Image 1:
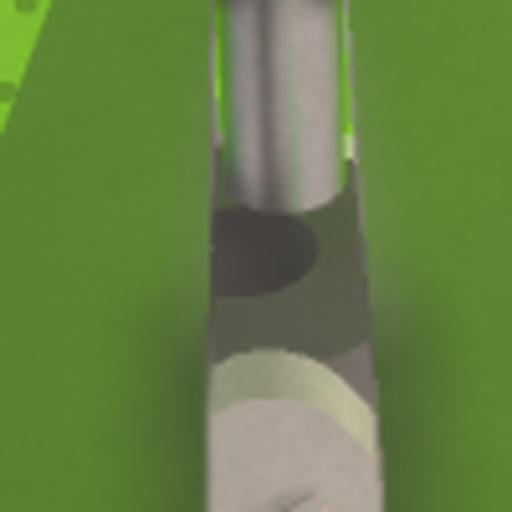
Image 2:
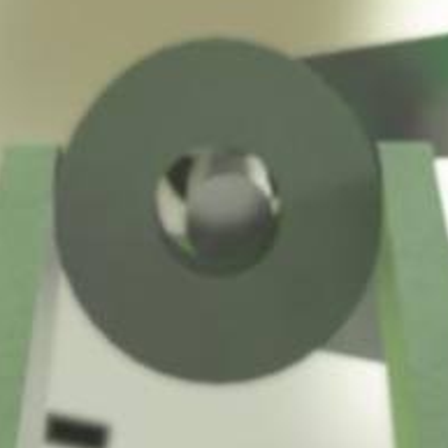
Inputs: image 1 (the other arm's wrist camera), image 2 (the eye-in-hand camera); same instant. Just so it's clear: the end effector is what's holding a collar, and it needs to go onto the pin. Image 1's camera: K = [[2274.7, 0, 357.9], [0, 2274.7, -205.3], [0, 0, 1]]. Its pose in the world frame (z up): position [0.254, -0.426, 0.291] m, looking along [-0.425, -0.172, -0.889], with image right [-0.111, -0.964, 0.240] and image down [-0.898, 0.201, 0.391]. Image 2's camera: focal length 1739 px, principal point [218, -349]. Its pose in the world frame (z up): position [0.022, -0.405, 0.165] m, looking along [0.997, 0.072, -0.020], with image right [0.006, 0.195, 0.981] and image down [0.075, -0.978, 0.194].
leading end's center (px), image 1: [242, 250]
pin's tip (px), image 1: [285, 177]
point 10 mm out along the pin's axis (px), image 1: [289, 307]
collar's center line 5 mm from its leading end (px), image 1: [245, 313]
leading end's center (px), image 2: [218, 196]
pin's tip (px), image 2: [229, 221]
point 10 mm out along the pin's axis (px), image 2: [230, 240]
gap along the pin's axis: 6 mm
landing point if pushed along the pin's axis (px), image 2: [218, 186]
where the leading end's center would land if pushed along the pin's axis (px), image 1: [239, 170]

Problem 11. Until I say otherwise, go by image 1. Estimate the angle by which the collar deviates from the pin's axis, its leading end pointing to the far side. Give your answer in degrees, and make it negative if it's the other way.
0

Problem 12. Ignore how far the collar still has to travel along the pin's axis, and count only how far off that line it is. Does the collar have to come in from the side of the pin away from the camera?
Yes

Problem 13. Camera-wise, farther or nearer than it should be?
Farther
